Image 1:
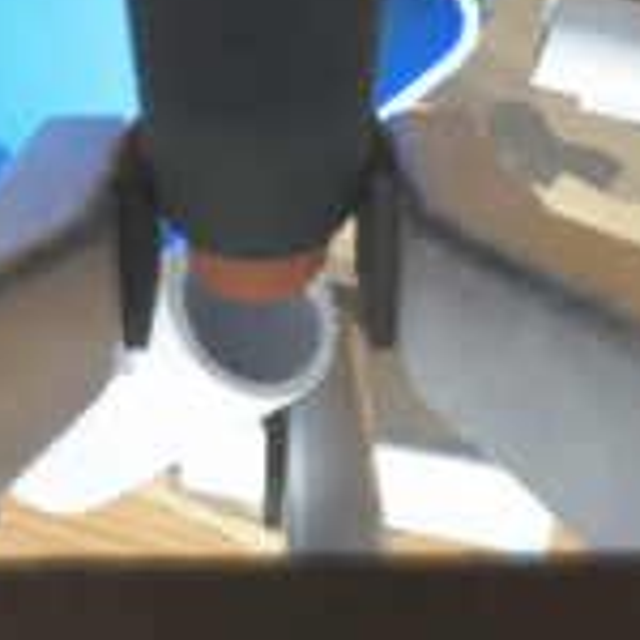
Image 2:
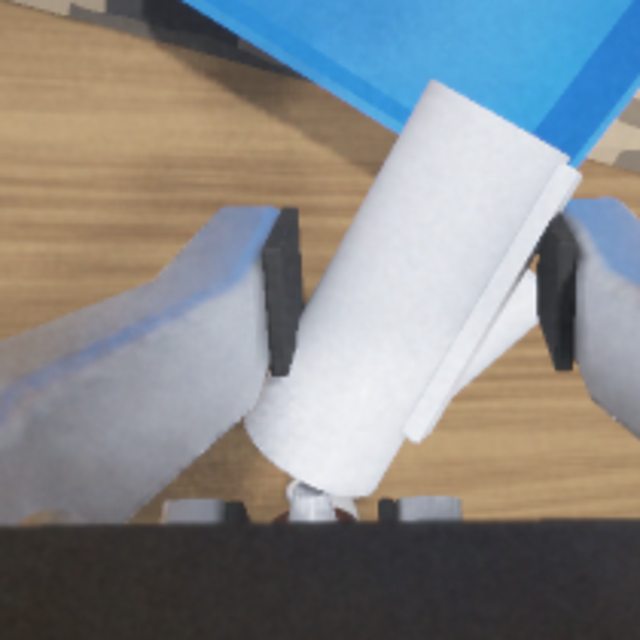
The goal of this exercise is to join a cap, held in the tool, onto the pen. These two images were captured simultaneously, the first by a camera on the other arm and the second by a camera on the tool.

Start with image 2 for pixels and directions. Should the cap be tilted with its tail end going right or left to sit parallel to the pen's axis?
Left

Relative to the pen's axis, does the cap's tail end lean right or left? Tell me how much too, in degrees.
Right, 31°

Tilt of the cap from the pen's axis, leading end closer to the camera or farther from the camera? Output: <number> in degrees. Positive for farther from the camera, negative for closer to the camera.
-3

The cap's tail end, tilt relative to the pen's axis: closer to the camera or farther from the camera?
Farther

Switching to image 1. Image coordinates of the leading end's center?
(255, 306)

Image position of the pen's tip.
(258, 277)

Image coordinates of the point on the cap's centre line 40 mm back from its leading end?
(96, 412)

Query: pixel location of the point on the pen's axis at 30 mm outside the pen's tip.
(260, 409)

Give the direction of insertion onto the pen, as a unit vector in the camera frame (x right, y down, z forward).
[-0.03, -0.58, -0.81]

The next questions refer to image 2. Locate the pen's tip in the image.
(309, 489)

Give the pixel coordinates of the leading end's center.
(310, 451)

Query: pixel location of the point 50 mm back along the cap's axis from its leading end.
(495, 127)

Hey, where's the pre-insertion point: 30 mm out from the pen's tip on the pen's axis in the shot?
(296, 284)

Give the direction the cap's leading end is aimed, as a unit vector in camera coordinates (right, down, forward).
[-0.49, 0.86, 0.17]

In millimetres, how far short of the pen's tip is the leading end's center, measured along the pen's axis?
5.9 mm

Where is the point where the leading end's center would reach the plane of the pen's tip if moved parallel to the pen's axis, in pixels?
(312, 488)

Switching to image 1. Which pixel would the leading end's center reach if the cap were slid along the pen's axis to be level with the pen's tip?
(254, 276)
